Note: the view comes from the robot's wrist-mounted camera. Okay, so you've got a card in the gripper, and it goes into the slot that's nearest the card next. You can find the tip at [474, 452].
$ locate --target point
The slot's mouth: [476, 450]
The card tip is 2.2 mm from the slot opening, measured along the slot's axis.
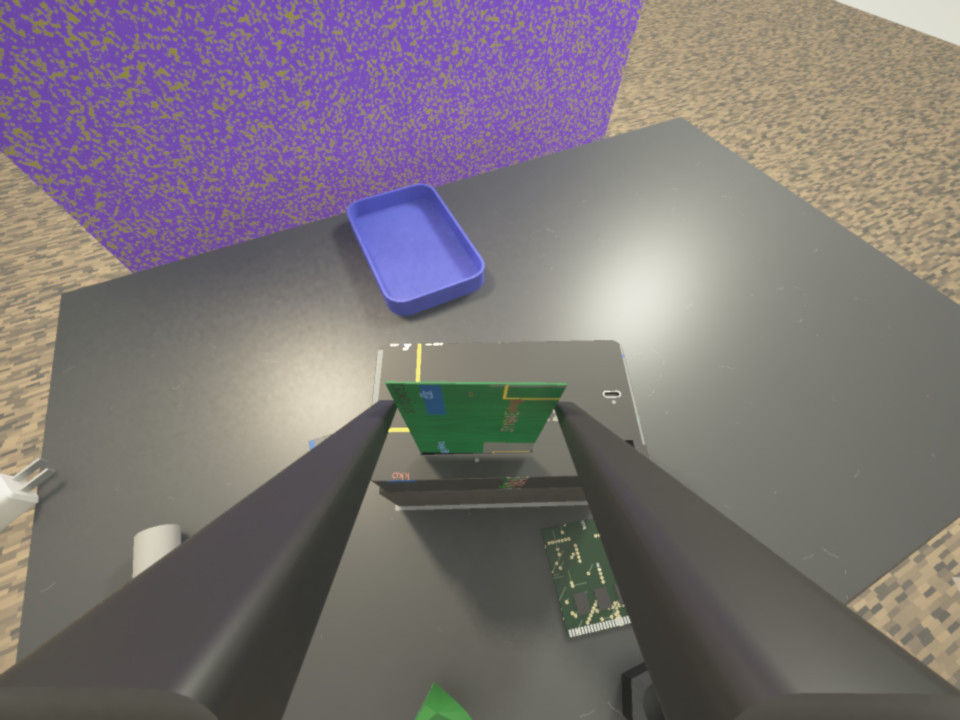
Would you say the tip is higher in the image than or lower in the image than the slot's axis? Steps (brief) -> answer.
Tip at [474, 452], slot at [476, 450]
Gap along the axis ≈ 2.2 mm
Pushed straight in, it lands at [474, 453]
Its miss has a component of 2.5 px down in the image
Scale that way ≈ 2.0 px/mm
Offset = 2.5 / 2.0 = 1.2 mm
So: Lower

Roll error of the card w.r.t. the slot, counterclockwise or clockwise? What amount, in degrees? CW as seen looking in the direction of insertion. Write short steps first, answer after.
Across its tip, its midline runs from [423, 451] to [526, 452]
Matched to the slot, that would run from [423, 453] to [526, 450]
So it's rolled about 2° clockwise
So: Clockwise, 2 degrees

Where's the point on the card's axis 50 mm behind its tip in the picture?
[475, 420]

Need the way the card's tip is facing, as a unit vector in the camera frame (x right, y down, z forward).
[-0.01, 0.47, 0.88]

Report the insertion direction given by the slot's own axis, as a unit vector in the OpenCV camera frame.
[-0.01, 0.47, 0.88]

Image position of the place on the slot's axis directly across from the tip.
[476, 449]
